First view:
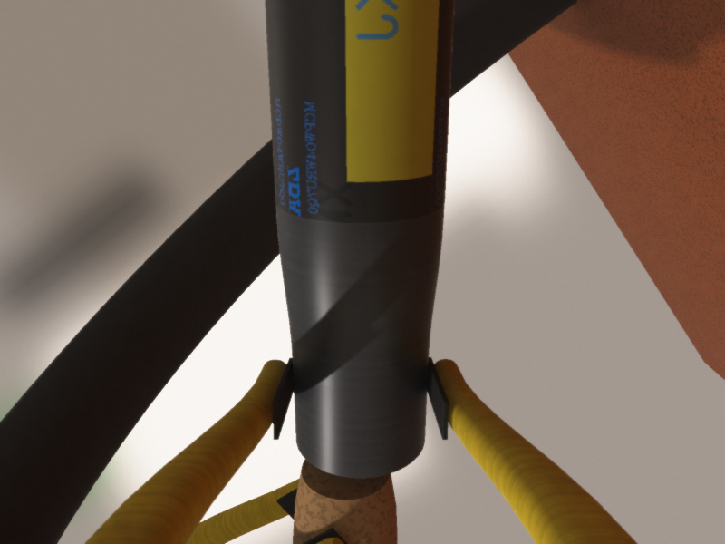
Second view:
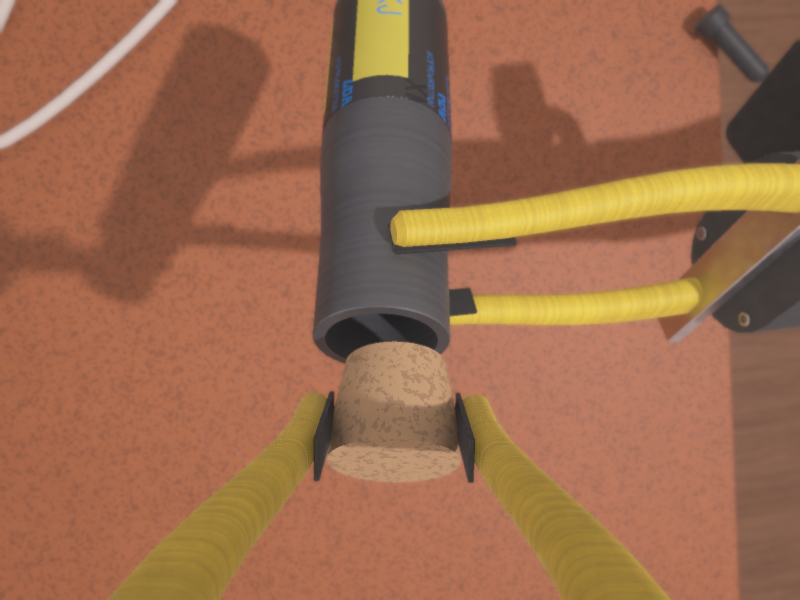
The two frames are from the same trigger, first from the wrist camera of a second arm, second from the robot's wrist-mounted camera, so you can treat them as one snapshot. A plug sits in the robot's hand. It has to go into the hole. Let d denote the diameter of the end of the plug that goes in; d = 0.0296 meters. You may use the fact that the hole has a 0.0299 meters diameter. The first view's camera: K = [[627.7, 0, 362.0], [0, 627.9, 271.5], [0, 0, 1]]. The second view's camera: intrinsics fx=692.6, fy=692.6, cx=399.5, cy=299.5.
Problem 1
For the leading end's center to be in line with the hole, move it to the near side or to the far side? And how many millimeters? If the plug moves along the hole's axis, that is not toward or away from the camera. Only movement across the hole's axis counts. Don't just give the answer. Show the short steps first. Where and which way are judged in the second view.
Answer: The second view: leading end at [395, 365], hole at [381, 341]
The first view: leading end at [346, 468], hole at [360, 436]
Let g be the gap along the axis, d the offset away from the second view's camera, and s the offset to the right in the second view
s ≈ 3.8 mm
In the second view it looks 6.0 mm out along the axis: 0.89 g + 0.46 d - 0.01 s = 6.0
In the first view it looks -4.1 mm across the axis (right is positive): 0.99 d - 0.16 s = -4.1
Solving: g = 8.6 mm, d = -3.5 mm
Final answer: far side, 3.5 mm

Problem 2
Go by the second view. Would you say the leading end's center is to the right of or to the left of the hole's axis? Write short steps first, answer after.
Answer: Leading end at [395, 365], hole at [381, 341]
Gap along the axis ≈ 8.7 mm
Pushed straight in, it lands at [396, 335]
Its miss has a component of 14.5 px right
Scale that way ≈ 3.81 px/mm
Offset = 14.5 / 3.81 = 3.8 mm
Final answer: right

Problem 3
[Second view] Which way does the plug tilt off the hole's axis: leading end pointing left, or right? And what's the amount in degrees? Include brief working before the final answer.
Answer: Leading end at [395, 365]
20 mm back along its center line: [394, 440]
If it were straight, that would be at [394, 441]
The difference has a component of 0.3 px left
At about 4.18 px/mm, that's 0.3 / 4.18 = 0.1 mm
Its tail end leans asin(0.1 / 20) = 0° that way
Final answer: 0°
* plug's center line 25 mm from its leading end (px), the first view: [345, 536]
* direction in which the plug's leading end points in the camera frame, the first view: [0.02, -0.93, -0.37]
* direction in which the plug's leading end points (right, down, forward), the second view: [0.01, -0.85, 0.53]
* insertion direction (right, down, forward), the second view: [0.01, -0.86, 0.51]
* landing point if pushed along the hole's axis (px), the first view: [345, 443]
